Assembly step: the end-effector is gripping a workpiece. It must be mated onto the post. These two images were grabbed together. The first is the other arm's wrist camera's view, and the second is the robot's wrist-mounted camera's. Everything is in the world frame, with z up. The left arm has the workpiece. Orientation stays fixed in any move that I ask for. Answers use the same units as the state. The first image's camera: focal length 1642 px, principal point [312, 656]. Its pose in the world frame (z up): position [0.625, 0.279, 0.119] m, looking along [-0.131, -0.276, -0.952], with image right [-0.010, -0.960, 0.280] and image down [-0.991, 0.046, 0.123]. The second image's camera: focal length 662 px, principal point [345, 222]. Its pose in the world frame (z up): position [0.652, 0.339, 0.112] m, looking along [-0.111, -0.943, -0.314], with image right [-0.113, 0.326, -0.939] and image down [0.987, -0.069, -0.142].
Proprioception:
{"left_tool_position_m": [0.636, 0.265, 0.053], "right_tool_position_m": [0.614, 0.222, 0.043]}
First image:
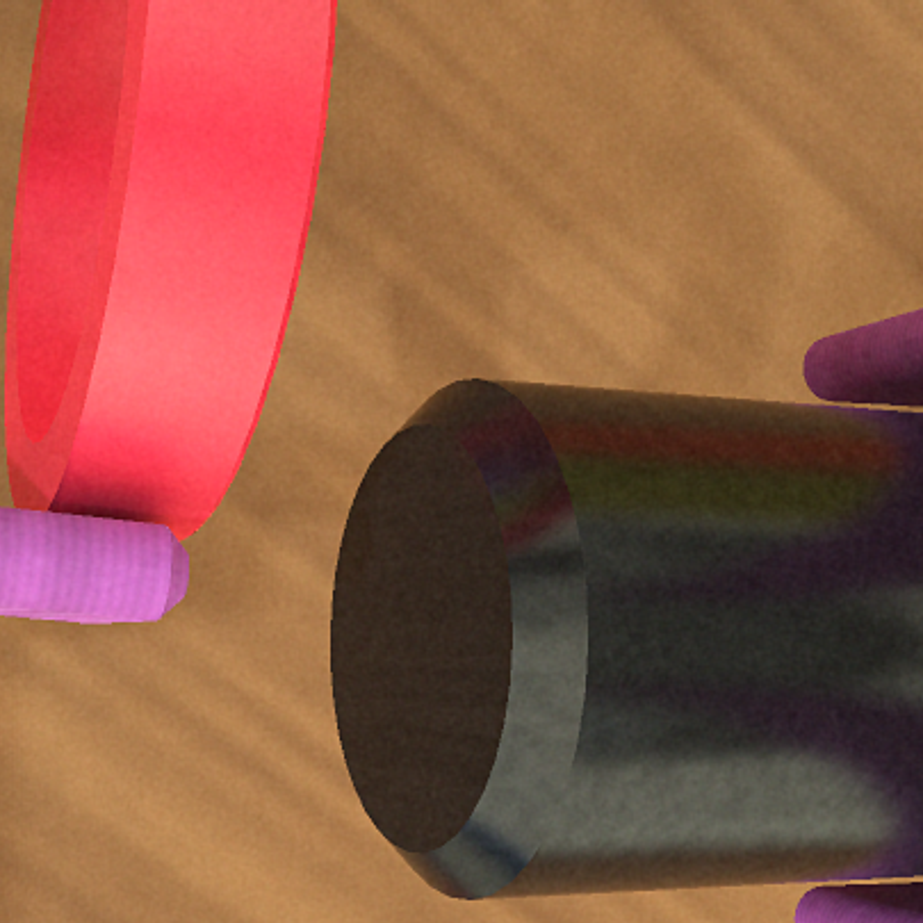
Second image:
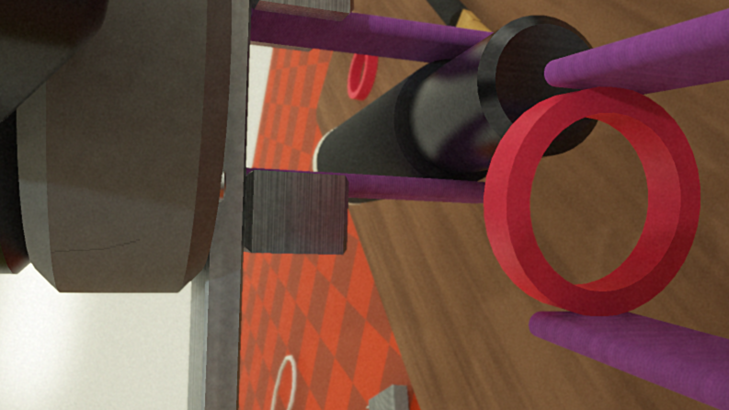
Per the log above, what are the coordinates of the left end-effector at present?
[0.636, 0.265, 0.053]
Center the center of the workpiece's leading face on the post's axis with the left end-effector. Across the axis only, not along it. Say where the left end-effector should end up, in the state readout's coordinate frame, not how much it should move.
[0.618, 0.266, 0.055]
